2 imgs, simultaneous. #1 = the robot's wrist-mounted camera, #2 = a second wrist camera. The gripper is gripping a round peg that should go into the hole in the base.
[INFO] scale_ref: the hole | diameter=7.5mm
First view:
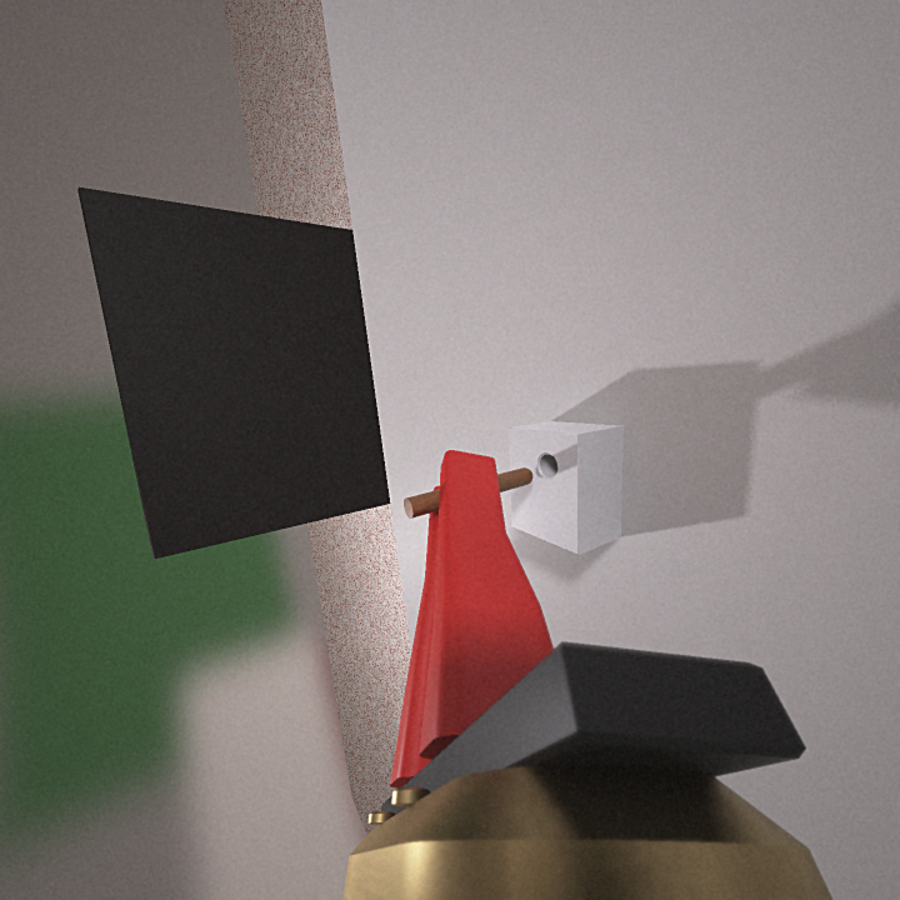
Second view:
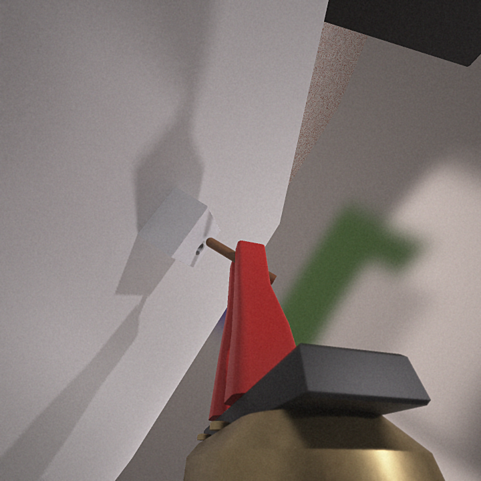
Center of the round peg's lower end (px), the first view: x=530, y=474
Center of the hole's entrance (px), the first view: x=547, y=466
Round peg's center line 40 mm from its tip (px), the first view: x=424, y=504
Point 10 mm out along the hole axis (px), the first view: x=523, y=471
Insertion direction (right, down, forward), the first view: [0.84, -0.15, 0.51]
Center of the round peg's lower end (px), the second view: x=206, y=240
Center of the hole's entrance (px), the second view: x=200, y=249
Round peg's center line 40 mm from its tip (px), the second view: x=266, y=275
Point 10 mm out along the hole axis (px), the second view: x=213, y=257
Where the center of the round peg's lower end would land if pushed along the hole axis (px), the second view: x=205, y=238
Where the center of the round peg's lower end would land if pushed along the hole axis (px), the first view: x=533, y=474

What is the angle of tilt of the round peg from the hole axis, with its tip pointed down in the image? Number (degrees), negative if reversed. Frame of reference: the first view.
-1.4

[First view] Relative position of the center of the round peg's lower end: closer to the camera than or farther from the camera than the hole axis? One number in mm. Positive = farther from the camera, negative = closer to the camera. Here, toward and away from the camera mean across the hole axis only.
+7.1

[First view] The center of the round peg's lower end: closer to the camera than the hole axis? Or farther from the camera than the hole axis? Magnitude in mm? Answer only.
Farther, 7.1 mm

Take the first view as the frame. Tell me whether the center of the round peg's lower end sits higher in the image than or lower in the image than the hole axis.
Lower

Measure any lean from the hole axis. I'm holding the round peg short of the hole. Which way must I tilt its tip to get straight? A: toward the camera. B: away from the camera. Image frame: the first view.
B

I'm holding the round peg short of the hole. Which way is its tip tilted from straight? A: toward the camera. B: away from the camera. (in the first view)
A

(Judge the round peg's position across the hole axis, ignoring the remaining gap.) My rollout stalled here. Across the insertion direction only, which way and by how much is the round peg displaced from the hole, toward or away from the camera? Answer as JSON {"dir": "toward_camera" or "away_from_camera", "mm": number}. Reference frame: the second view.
{"dir": "toward_camera", "mm": 3.1}

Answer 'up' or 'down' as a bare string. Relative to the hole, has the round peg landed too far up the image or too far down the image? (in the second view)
up
